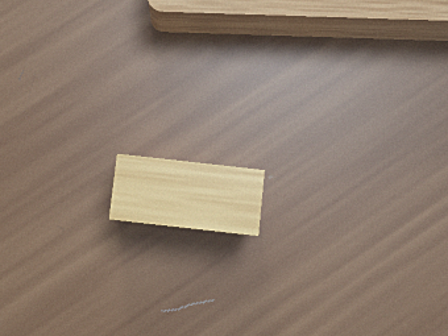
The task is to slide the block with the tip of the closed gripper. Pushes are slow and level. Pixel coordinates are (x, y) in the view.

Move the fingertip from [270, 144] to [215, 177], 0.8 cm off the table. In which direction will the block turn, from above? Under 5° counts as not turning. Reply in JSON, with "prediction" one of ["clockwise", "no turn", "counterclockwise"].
{"prediction": "clockwise"}
